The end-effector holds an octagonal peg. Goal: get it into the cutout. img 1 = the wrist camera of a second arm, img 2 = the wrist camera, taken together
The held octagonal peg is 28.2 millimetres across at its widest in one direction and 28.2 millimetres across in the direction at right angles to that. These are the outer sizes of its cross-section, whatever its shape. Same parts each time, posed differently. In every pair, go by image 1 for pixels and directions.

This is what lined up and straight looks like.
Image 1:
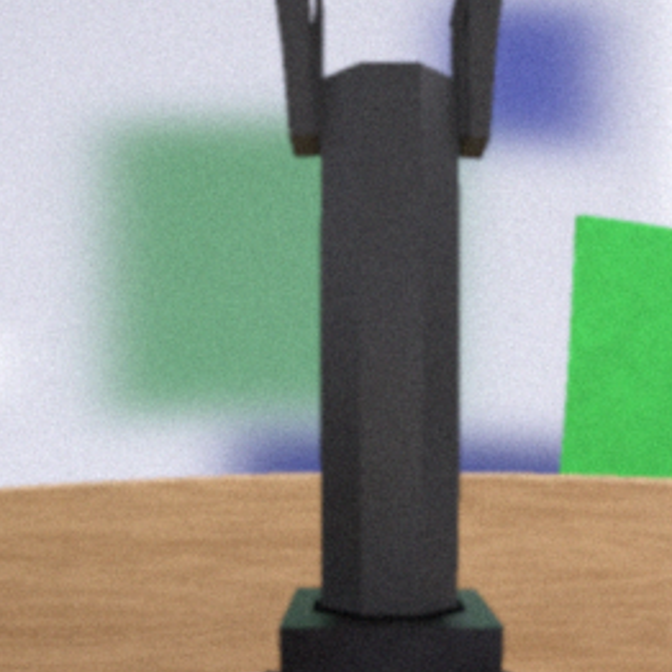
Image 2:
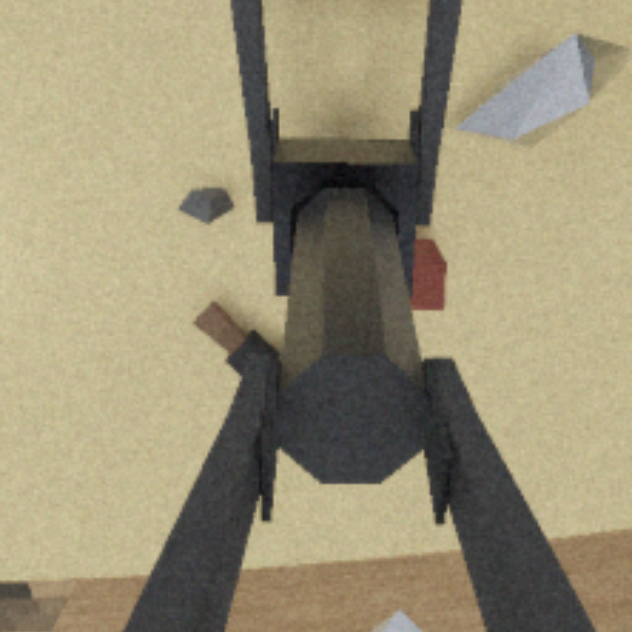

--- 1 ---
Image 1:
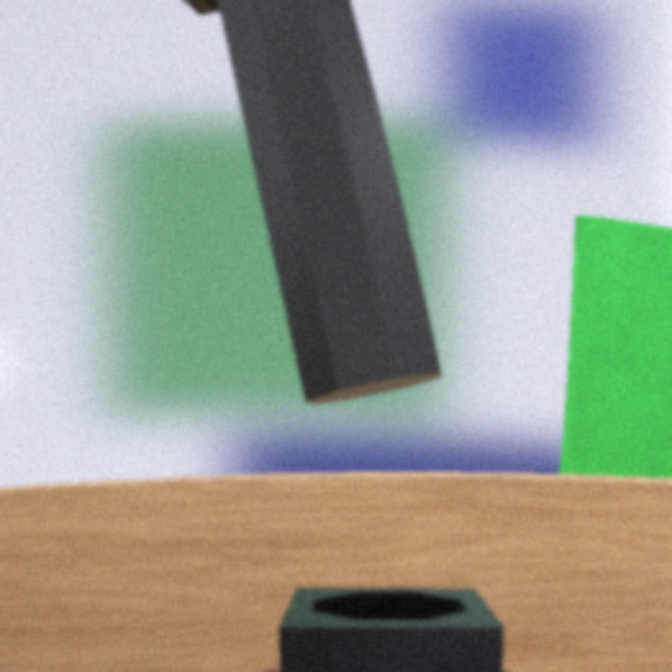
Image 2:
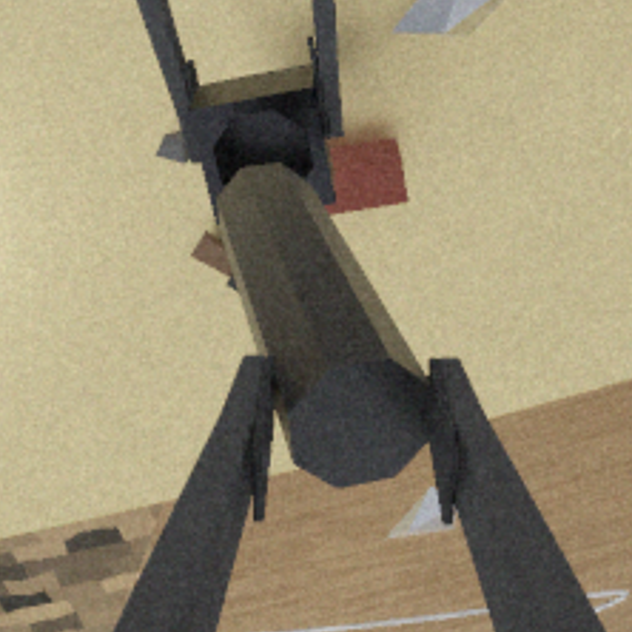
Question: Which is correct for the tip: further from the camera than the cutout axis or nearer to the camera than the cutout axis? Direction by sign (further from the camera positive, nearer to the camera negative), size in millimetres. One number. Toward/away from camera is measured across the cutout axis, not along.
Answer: 1

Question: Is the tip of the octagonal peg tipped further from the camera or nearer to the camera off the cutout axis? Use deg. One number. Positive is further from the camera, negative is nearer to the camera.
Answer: -1

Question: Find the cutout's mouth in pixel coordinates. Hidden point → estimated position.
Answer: [388, 604]
